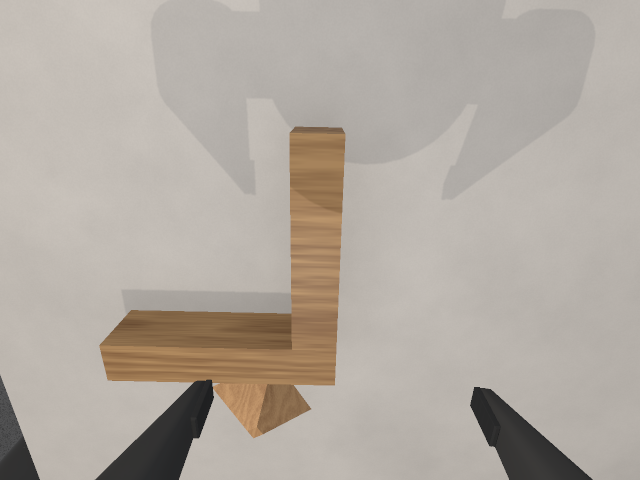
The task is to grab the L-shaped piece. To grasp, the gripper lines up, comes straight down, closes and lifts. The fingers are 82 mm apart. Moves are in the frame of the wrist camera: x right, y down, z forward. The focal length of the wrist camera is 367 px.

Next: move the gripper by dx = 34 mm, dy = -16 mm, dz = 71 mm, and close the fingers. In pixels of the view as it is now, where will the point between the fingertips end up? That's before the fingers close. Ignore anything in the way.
[399, 303]

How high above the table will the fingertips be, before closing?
17 mm

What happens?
A finger hits the L-shaped piece on the way in.
